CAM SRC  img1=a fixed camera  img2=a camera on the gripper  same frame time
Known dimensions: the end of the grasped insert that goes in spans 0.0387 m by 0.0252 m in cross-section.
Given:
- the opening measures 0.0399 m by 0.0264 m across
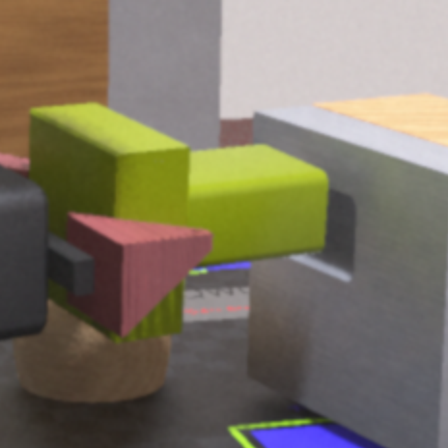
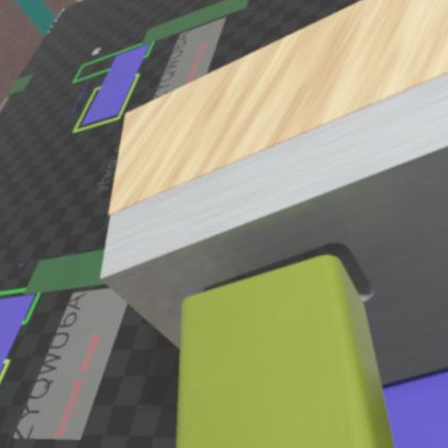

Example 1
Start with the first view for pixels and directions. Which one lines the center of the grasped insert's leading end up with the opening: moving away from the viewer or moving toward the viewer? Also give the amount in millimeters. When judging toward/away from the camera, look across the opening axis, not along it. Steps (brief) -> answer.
The first view: tip at (290, 197), opening at (317, 226)
The second view: tip at (274, 306), opening at (288, 293)
Let g be the gap along the axis, d the offset away from the first view's camera, and s the offset downward in the first view
s ≈ -9.7 mm
In the first view it looks 7.1 mm out along the axis: 0.84 g + 0.55 d = 7.1
In the second view it looks -3.7 mm across the axis (right is positive): -0.81 d + 0.59 s = -3.7
Solving: g = 10.1 mm, d = -2.5 mm
Answer: 2.5 mm away
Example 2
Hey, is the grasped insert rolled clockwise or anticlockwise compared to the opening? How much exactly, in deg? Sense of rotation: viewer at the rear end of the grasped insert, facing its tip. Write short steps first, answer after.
Across its tip, its midline runs from (287, 238) to (292, 157)
Matched to the opening, that would run from (289, 238) to (291, 156)
So it's rolled about 3° clockwise
Answer: 3° clockwise
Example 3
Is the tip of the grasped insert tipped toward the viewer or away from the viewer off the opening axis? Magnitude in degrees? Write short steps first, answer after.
Tip at (290, 197)
50 mm back along its center line: (145, 215)
If it were straight, that would be at (145, 215)
The difference has a component of 0.0 px away from the viewer
At about 1.67 px/mm, that's 0.0 / 1.67 = 0.0 mm
Its rear end leans asin(0.0 / 50) = 0° that way
Answer: 0°
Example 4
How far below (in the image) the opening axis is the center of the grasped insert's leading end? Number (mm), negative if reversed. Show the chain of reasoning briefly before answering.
Tip at (290, 197), opening at (317, 226)
Gap along the axis ≈ 10.2 mm
Pushed straight in, it lands at (318, 194)
Its miss has a component of 32.1 px toward the top of the picture
Scale that way ≈ 3.3 px/mm
Offset = 32.1 / 3.3 = 9.7 mm
Answer: -9.7
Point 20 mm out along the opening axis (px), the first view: (262, 234)
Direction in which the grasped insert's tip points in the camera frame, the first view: [0.84, -0.14, 0.53]
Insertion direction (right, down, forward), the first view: [0.84, -0.14, 0.53]
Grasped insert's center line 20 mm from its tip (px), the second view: (281, 384)
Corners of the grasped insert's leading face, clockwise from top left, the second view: (176, 300), (335, 251), (368, 312), (223, 352)
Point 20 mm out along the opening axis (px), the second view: (296, 362)
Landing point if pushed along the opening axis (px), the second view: (271, 272)
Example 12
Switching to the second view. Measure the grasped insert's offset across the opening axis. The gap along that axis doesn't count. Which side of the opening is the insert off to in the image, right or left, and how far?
Left, 3.9 mm
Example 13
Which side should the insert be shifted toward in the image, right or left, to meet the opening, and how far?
Right, 3.9 mm
